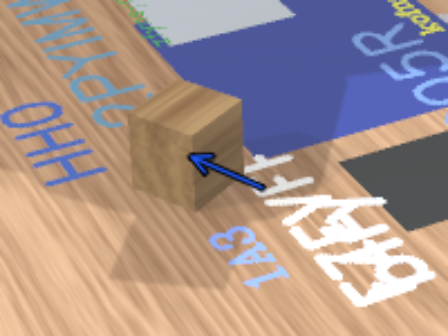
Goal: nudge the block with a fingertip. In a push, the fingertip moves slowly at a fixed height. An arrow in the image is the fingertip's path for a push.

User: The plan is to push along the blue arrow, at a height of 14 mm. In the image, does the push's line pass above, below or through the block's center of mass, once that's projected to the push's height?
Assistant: Below it

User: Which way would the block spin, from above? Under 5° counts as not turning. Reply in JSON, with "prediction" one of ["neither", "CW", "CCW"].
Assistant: {"prediction": "CW"}
